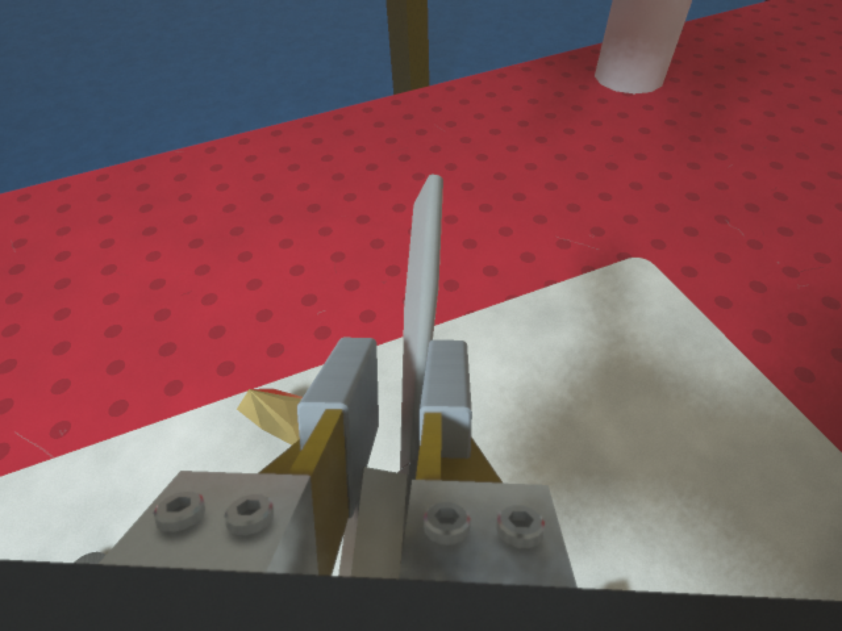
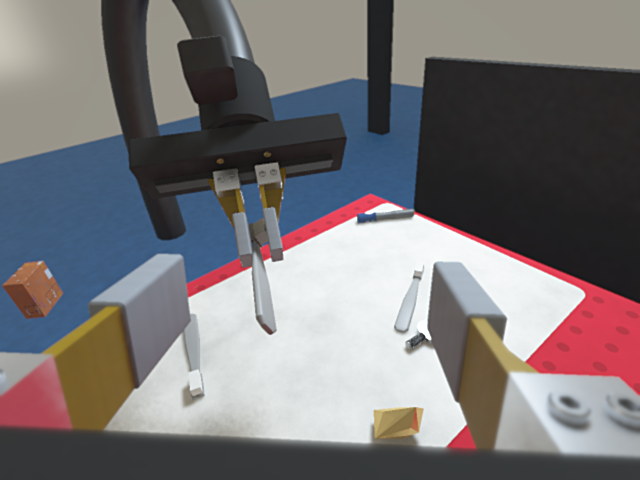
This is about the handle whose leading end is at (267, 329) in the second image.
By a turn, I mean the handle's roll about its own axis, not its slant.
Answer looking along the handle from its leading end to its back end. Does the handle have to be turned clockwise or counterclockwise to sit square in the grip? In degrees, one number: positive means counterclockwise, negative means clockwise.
-25
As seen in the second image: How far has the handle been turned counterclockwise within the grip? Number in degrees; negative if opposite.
25
